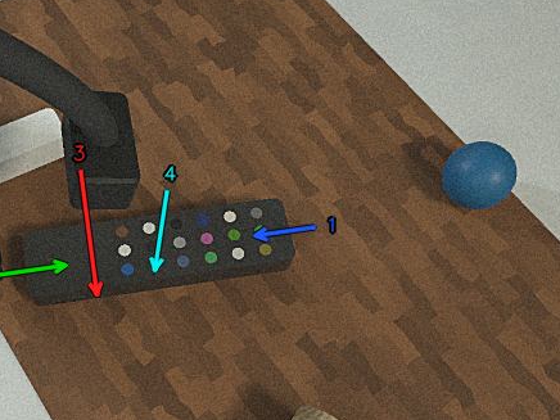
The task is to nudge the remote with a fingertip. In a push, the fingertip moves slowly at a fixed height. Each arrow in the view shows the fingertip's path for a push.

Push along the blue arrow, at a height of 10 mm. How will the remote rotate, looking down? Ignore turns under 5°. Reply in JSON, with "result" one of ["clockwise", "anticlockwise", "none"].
{"result": "none"}
